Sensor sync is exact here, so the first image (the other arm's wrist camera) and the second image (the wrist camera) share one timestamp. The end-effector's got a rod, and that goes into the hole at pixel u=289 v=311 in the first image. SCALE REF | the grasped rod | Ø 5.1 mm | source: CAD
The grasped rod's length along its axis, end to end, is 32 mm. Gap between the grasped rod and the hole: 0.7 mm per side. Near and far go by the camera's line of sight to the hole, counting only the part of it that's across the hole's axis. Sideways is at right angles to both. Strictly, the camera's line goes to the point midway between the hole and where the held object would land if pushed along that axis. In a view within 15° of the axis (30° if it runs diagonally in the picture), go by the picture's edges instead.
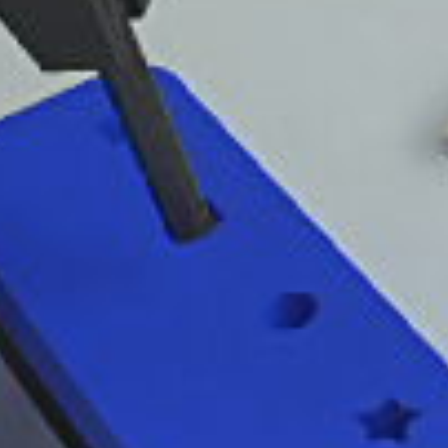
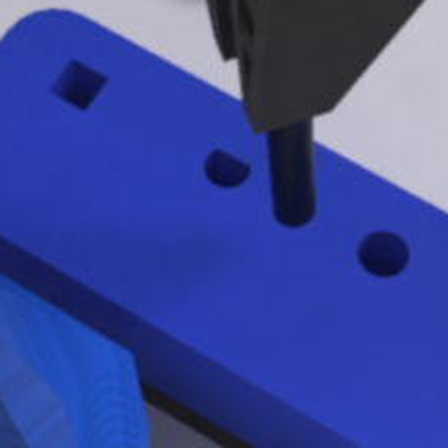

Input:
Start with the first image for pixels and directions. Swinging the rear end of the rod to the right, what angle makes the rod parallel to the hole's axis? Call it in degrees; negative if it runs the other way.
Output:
+1
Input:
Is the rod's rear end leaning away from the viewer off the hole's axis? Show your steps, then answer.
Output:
If it were straight, the rod would be seen about 54° from end-on
It's seen about 62° from end-on
Its rear end leans 62 - 54 = 8° away from the viewer, so its tip points toward the viewer
So: Yes
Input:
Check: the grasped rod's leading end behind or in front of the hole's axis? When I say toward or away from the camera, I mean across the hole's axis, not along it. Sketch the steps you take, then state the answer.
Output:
The first image: tip at (191, 230), hole at (289, 311)
The second image: tip at (294, 209), hole at (383, 253)
Let g be the gap along the axis, d the offset away from the first image's camera, and s the offset to the right in the first image
s ≈ -6.9 mm
In the first image it looks 11.8 mm out along the axis: 0.77 g + 0.63 d + 0.01 s = 11.8
In the second image it looks -11.7 mm across the axis (right is positive): -0.91 d + 0.42 s = -11.7
Solving: g = 7.5 mm, d = 9.7 mm
So: Behind
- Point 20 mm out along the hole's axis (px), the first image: (238, 169)
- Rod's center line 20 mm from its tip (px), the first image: (123, 71)
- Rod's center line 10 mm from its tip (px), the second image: (291, 158)
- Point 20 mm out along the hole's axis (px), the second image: (413, 168)
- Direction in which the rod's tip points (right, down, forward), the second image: [0.11, 0.38, 0.92]
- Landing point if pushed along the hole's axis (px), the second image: (288, 238)
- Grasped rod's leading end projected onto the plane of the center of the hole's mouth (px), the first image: (210, 280)
